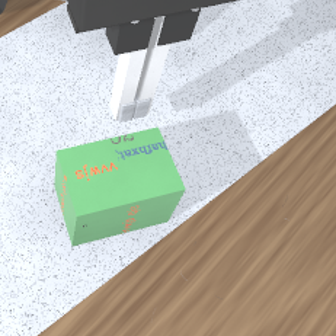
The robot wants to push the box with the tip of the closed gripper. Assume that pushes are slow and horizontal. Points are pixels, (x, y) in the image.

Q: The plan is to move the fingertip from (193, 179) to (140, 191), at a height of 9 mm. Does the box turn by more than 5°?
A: No

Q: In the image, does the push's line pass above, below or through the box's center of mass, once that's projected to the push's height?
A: Through it

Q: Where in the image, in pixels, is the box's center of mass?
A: (114, 187)

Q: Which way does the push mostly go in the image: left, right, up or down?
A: left
